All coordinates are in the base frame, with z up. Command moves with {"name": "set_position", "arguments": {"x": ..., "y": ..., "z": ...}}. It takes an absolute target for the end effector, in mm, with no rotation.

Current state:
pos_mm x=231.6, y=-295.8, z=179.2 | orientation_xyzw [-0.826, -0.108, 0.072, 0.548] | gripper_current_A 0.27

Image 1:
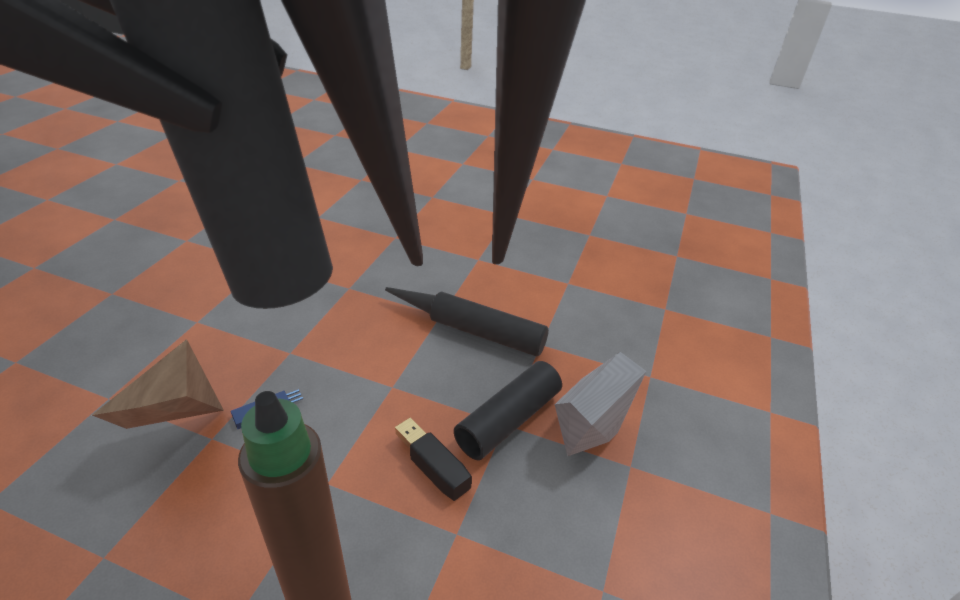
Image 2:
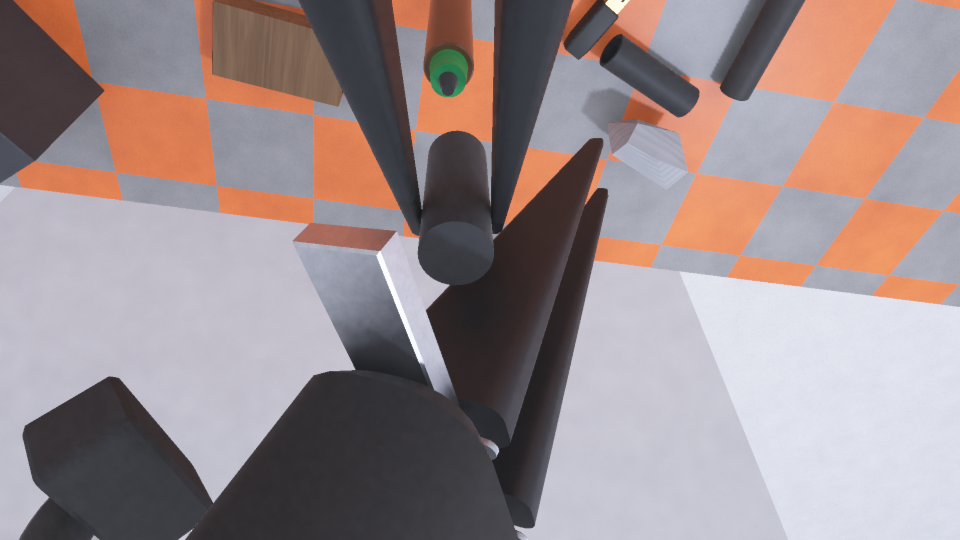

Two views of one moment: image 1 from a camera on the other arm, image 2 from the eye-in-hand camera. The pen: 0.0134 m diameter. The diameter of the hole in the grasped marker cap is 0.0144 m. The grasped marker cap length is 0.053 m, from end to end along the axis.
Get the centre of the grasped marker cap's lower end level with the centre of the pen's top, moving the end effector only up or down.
{"name": "set_position", "arguments": {"x": 231.6, "y": -295.8, "z": 149.2}}
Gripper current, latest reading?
0.27 A
